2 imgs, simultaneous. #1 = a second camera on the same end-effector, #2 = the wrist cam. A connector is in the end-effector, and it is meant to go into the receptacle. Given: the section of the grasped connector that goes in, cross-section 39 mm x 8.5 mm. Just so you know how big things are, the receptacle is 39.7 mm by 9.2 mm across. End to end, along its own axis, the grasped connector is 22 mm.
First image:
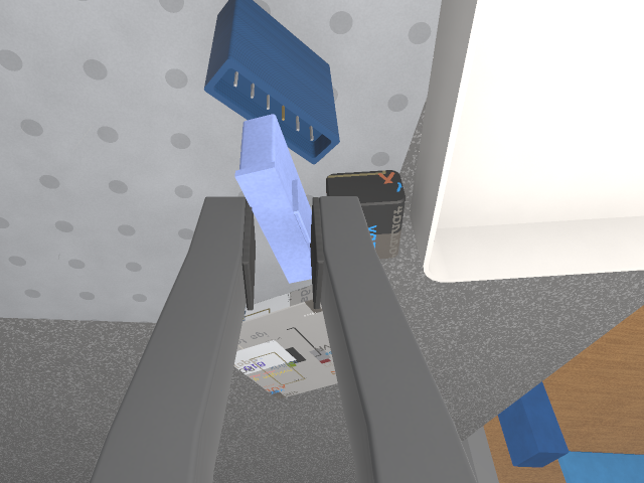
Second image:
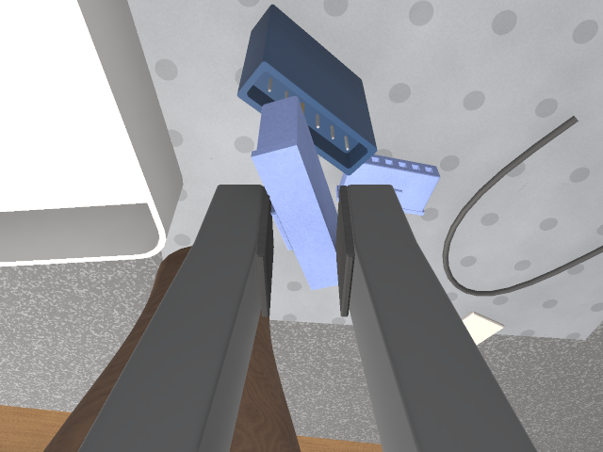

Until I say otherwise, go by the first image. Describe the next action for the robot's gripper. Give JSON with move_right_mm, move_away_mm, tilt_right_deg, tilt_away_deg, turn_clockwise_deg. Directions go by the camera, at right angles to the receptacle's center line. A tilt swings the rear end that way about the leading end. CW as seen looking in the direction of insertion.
{"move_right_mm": -1.8, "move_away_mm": -1.7, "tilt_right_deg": 0, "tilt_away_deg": 0, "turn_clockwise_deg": -33}
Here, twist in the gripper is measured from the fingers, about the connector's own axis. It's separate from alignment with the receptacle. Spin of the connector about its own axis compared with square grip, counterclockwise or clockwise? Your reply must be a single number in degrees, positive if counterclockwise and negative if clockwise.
17.1
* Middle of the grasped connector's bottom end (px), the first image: (282, 174)
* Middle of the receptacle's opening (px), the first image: (275, 116)
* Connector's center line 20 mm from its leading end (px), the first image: (282, 227)
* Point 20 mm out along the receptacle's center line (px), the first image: (275, 158)
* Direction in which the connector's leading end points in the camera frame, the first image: [-0.06, -0.75, 0.66]
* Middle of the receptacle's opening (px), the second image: (310, 123)
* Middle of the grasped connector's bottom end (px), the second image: (304, 168)
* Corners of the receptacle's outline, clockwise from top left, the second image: (265, 69), (369, 150), (348, 169), (245, 94)
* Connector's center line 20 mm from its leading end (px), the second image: (305, 222)
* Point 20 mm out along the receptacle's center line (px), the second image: (311, 163)
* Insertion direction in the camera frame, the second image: [0.00, -0.67, 0.74]
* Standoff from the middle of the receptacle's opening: 25 mm
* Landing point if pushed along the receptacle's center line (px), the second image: (304, 118)
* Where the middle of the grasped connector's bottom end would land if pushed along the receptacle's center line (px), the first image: (281, 121)
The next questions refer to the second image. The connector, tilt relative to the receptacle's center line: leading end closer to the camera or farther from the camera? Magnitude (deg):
0.0°
